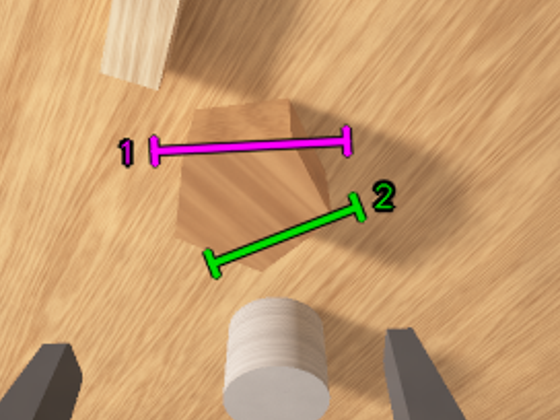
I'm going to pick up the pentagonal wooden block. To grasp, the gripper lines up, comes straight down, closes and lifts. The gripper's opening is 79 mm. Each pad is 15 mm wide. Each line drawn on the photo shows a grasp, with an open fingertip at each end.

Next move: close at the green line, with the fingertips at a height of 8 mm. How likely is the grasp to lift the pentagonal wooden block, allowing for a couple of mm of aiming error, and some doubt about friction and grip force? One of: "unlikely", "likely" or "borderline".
unlikely
